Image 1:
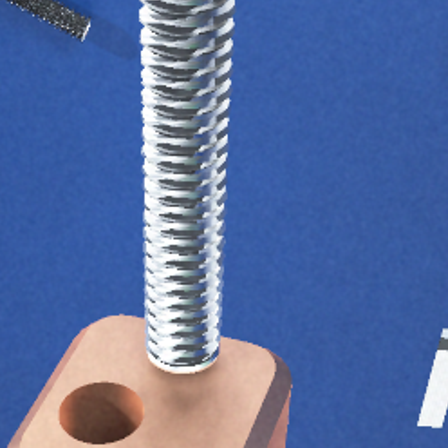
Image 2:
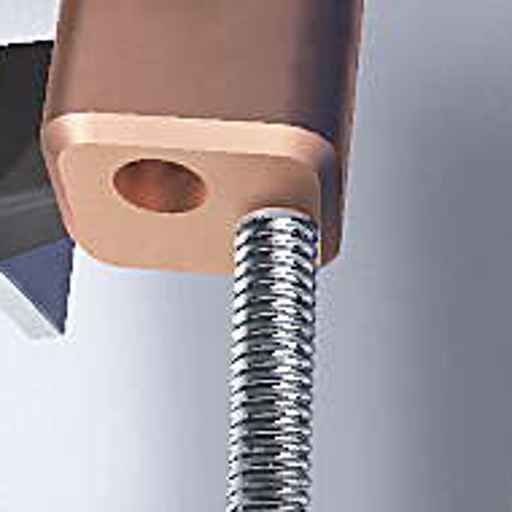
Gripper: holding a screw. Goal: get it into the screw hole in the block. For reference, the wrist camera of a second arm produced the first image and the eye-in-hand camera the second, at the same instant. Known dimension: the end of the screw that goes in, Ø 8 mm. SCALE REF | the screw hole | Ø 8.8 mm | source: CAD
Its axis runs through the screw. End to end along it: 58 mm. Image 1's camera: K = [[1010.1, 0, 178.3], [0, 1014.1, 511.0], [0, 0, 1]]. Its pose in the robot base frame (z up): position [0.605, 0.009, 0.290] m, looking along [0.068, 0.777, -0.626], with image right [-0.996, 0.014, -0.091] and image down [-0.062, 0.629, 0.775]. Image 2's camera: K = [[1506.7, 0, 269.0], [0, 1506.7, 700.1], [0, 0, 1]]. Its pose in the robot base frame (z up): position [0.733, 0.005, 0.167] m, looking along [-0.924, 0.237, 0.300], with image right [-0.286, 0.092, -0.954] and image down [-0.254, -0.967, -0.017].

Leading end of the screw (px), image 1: (182, 351)
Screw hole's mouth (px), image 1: (101, 412)
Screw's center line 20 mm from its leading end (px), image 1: (184, 179)
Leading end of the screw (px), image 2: (277, 227)
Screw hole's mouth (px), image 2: (160, 187)
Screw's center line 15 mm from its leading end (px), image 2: (272, 373)
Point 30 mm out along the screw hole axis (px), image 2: (121, 491)
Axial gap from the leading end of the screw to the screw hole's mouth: 0.4 mm
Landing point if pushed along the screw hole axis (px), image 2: (277, 224)
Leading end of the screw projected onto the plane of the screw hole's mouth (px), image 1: (182, 354)
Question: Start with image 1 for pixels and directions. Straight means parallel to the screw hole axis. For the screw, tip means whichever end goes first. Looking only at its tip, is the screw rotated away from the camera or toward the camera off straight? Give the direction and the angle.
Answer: Toward the camera, 3.3°
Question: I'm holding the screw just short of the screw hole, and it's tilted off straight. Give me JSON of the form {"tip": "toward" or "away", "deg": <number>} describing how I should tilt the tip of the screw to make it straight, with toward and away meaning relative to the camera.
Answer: {"tip": "away", "deg": 3.3}
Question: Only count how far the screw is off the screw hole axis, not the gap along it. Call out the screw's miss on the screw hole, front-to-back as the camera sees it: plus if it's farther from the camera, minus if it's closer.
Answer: +7.9 mm
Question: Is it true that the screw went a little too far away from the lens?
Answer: Yes
